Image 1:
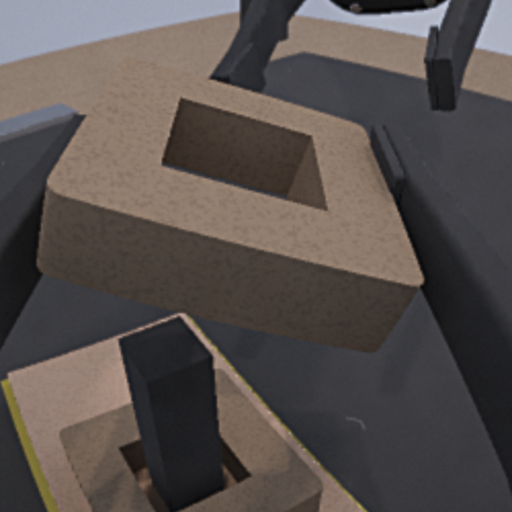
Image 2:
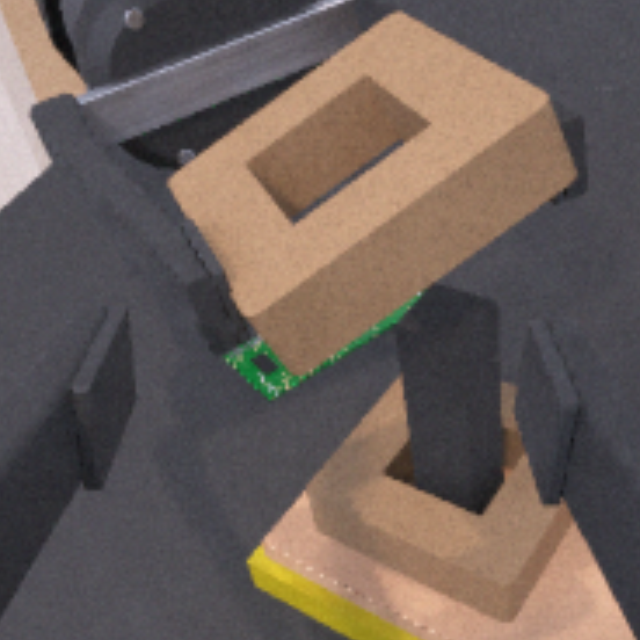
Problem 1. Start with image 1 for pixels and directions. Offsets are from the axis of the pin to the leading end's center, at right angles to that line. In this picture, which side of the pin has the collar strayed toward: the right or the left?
It has strayed toward the right.
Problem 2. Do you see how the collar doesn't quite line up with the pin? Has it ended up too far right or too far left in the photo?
It's ended up too far right.
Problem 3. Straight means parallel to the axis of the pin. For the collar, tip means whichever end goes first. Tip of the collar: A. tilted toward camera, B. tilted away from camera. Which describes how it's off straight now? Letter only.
B
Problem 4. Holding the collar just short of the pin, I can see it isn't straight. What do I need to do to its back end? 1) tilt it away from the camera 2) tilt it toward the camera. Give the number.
1
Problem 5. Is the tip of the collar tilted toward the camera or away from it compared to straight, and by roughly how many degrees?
Away from the camera, 6.6°
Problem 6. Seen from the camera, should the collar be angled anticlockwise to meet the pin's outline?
Yes
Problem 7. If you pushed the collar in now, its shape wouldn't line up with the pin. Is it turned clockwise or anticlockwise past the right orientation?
It's turned clockwise past it.
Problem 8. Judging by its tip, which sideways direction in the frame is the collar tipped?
Left
